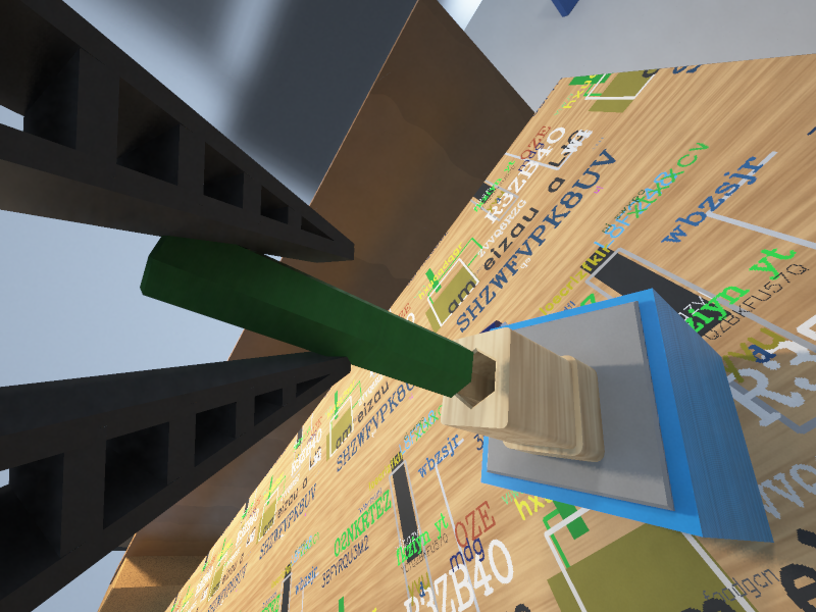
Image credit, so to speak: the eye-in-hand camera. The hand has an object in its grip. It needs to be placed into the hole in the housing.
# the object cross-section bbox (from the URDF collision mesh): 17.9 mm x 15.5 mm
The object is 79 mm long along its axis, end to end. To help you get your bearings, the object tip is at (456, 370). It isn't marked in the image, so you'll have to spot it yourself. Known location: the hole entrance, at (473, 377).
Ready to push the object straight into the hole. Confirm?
Yes. It's lined up and straight, so slide it straight in.

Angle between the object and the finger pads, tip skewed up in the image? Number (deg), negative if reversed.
-21

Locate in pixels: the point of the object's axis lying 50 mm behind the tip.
(306, 310)

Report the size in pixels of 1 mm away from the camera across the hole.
2.2

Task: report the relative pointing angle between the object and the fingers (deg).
36°

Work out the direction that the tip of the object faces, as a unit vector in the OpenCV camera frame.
[0.79, 0.39, 0.47]

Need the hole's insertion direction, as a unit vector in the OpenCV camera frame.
[0.79, 0.39, 0.47]

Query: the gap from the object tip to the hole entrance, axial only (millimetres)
8.1 mm

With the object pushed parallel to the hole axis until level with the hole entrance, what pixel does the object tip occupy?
(474, 377)

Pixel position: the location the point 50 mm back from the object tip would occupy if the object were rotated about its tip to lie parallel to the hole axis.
(306, 310)

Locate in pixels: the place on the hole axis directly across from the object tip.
(456, 370)
